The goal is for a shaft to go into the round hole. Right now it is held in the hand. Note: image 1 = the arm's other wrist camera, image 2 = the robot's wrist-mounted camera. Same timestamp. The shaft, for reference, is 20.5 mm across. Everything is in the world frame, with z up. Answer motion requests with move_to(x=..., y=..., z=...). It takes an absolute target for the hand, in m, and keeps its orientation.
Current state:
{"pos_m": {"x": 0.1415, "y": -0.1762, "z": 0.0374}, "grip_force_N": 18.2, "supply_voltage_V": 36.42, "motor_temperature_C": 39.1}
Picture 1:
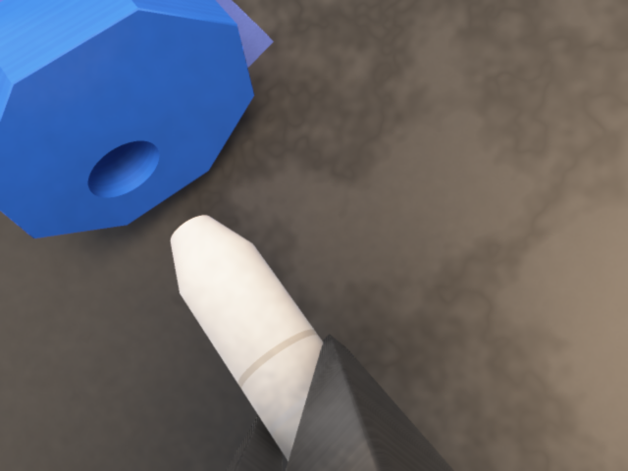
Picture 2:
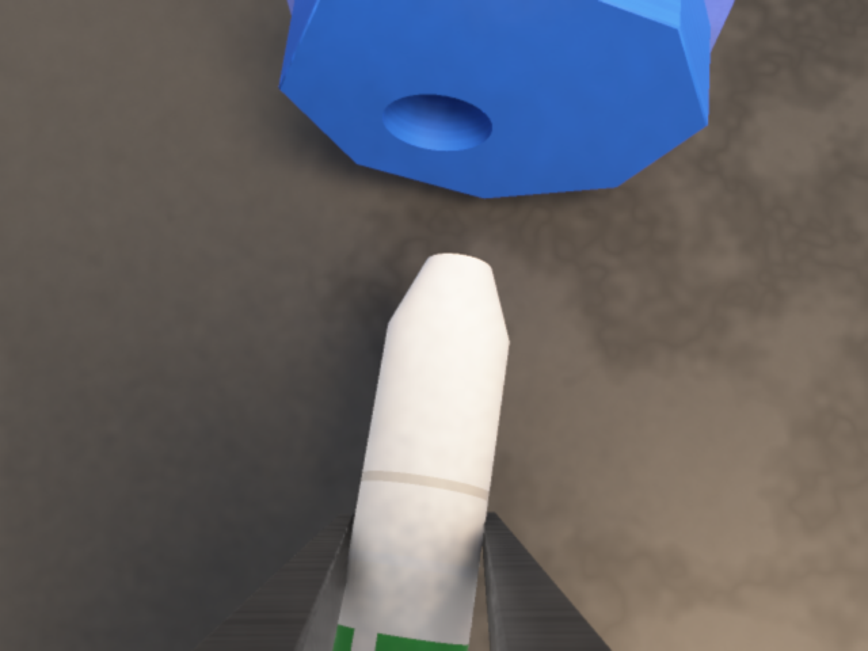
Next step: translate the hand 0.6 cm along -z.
move_to(x=0.1415, y=-0.1762, z=0.0314)
